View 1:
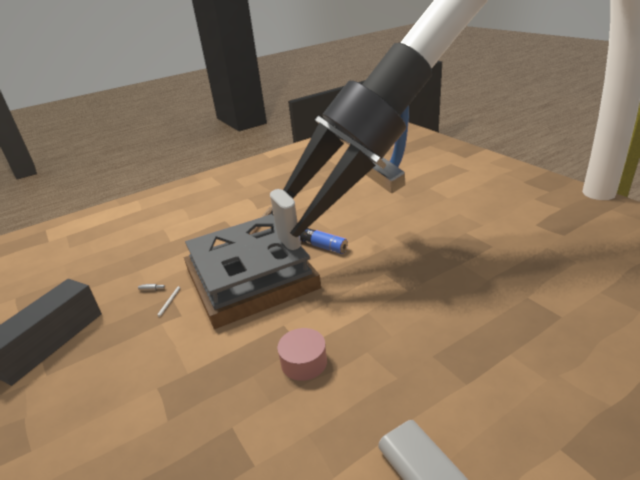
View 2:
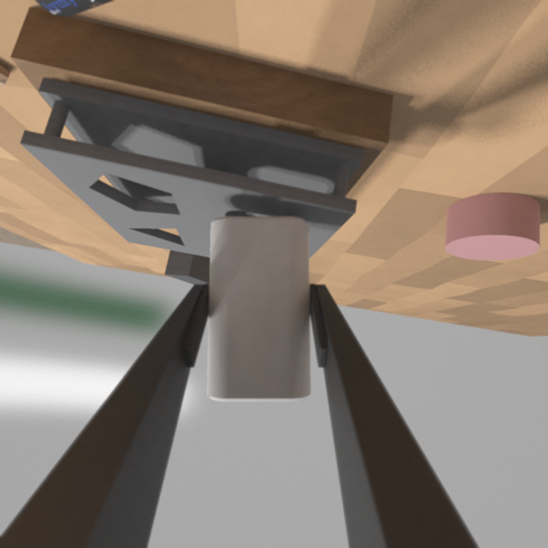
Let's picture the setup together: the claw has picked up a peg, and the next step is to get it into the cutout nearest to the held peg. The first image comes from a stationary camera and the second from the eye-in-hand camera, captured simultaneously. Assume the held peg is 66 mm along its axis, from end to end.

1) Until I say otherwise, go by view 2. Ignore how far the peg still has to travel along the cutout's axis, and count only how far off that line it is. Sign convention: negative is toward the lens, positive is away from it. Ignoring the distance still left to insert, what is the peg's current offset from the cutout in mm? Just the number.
-17.3

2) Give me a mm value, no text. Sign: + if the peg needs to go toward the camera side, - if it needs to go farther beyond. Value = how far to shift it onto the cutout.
-17.3

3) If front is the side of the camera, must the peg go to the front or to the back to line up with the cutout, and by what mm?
To the back, 17.3 mm.

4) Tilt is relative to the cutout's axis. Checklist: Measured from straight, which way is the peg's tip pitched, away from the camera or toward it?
The tip is pitched 4.3° toward the camera.

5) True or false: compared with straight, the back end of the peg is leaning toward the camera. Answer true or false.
false

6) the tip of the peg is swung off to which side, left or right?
left

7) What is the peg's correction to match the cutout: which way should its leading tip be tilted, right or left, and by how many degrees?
Right, 9.7 degrees

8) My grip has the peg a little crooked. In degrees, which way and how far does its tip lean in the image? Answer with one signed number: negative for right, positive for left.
9.7°

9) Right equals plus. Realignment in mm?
3.3 mm

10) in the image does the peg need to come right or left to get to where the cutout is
right

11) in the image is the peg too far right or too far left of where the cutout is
too far left
